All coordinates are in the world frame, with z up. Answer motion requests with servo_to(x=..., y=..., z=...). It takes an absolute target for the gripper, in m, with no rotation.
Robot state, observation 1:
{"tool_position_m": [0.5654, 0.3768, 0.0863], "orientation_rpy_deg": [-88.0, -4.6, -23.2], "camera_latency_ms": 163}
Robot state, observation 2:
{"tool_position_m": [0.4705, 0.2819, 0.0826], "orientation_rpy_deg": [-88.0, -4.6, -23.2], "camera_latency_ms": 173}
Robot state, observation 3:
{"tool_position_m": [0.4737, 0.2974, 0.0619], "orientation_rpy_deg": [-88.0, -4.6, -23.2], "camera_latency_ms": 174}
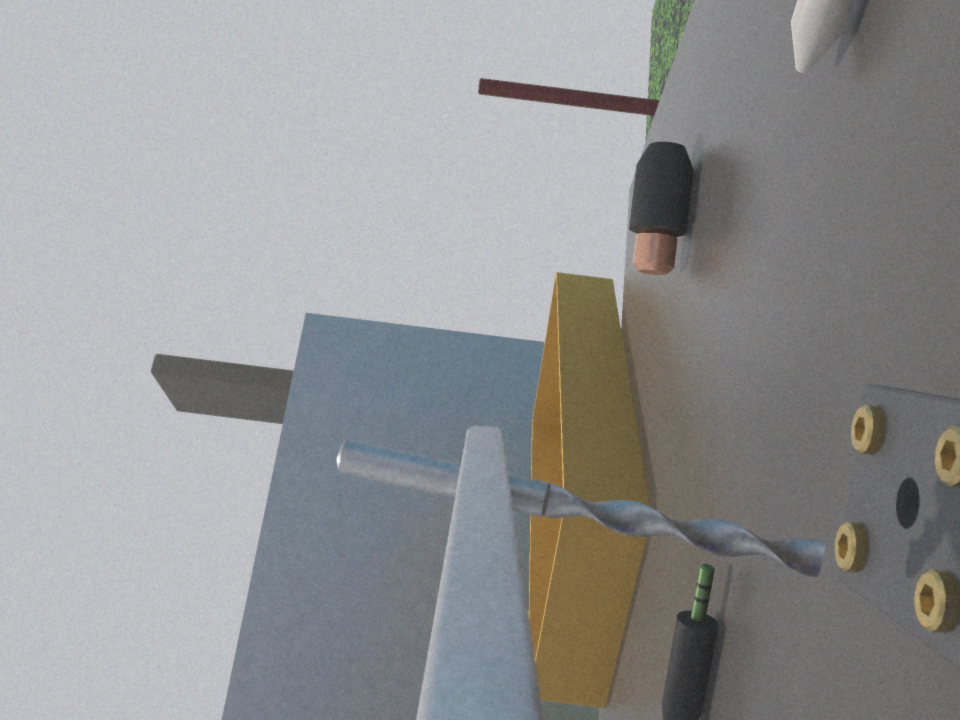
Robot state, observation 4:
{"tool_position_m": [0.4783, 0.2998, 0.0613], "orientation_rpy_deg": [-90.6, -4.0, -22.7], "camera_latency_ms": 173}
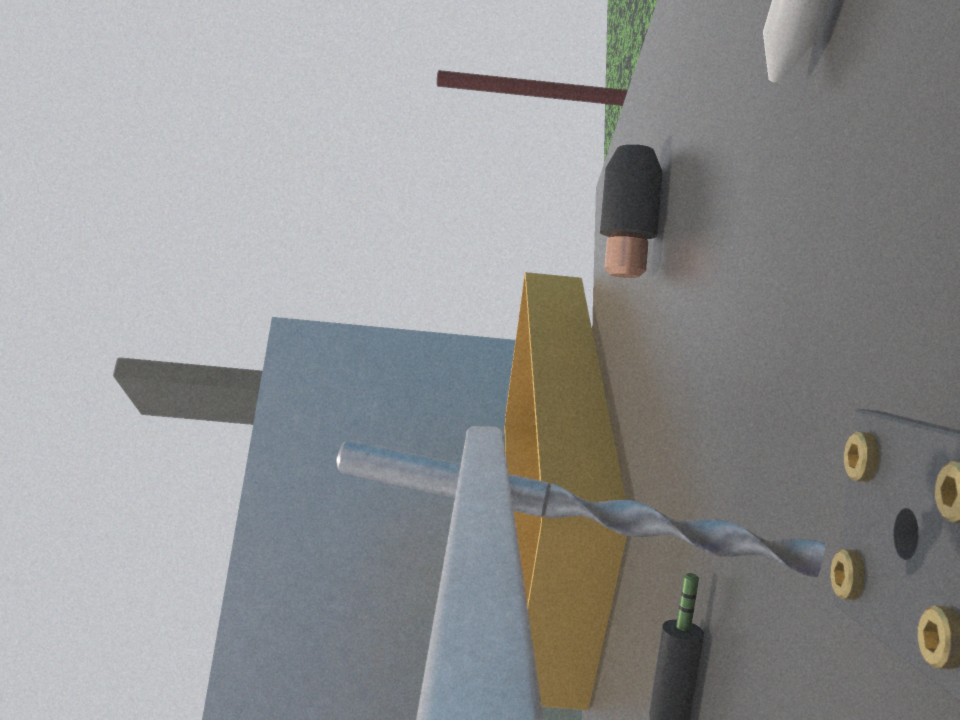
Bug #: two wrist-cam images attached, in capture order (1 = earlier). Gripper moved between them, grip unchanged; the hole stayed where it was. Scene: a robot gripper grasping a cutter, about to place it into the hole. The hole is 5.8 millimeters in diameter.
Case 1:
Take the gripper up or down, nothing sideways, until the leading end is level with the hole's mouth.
servo_to(x=0.4783, y=0.2998, z=0.0528)
